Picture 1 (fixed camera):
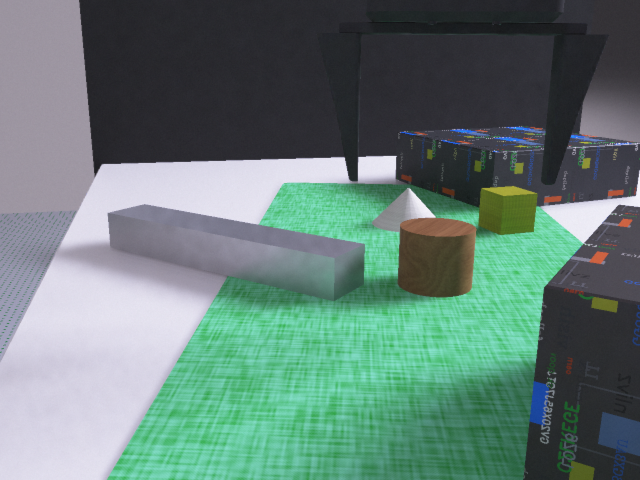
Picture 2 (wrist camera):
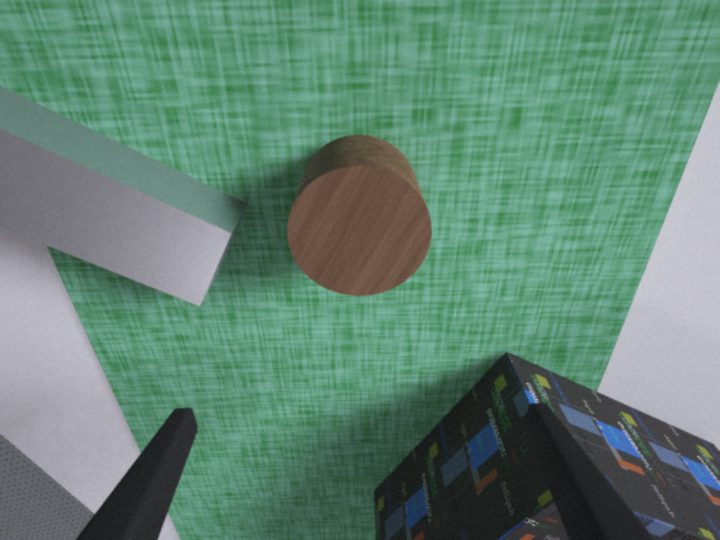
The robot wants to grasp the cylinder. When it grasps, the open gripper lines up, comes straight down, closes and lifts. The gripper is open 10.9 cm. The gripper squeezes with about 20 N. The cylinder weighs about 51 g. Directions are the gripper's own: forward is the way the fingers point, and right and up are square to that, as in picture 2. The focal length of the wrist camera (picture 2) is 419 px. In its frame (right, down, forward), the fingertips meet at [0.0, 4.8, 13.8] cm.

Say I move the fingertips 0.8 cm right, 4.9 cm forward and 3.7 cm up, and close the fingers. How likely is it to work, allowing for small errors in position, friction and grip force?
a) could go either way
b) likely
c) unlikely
b
